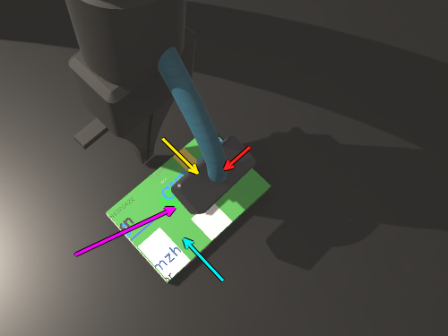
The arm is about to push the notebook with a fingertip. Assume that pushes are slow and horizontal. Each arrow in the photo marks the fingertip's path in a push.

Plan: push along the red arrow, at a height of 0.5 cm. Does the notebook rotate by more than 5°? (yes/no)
no
